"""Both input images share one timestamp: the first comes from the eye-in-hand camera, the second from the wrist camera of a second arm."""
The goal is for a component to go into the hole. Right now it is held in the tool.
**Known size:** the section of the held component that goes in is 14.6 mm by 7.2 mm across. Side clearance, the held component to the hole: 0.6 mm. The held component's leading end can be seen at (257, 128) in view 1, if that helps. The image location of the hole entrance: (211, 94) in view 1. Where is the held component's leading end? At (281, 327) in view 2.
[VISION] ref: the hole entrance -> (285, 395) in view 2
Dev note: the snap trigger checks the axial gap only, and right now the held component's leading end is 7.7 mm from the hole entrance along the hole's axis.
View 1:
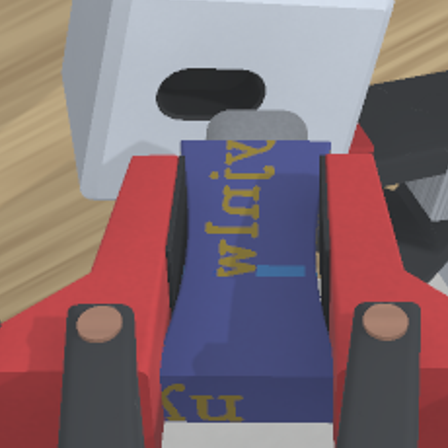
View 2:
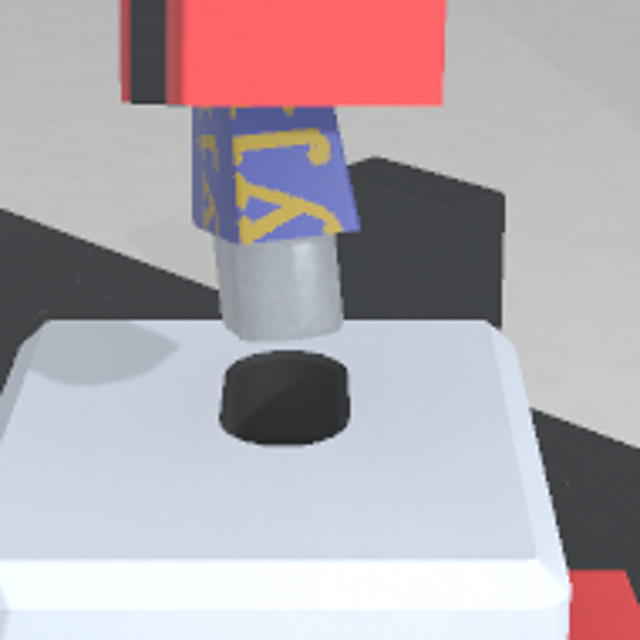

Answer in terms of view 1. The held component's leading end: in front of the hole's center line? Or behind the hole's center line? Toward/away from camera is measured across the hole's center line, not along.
Behind
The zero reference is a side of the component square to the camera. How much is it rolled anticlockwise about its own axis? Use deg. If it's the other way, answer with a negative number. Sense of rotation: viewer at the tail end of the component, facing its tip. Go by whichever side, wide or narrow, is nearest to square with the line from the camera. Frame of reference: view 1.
2.5
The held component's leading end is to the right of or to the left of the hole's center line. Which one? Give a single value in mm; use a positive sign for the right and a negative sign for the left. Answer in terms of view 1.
5
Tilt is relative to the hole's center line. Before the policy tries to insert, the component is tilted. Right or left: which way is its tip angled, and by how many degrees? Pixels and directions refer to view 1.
Right, 15.9 degrees
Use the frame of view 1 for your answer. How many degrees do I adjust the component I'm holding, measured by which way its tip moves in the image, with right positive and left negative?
-15.9°
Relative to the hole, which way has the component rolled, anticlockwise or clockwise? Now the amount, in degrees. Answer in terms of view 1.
Anticlockwise, 13.3°
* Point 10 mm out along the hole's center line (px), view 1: (226, 137)
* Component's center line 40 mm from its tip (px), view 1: (247, 366)
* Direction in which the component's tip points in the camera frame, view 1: [0.00, -0.54, 0.84]
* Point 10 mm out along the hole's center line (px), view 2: (284, 270)
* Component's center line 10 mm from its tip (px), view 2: (266, 186)
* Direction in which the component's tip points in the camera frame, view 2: [0.10, 0.99, 0.09]
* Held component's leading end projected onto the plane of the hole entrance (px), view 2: (282, 426)
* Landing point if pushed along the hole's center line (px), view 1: (244, 96)
